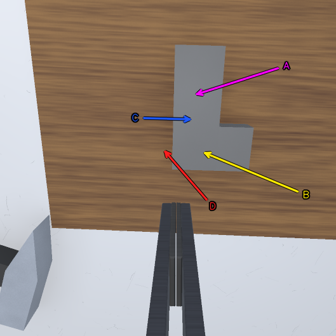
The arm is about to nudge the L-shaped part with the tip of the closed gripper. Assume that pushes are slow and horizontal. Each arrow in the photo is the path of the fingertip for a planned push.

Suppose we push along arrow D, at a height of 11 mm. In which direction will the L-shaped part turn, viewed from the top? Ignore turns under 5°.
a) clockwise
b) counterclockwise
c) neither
a
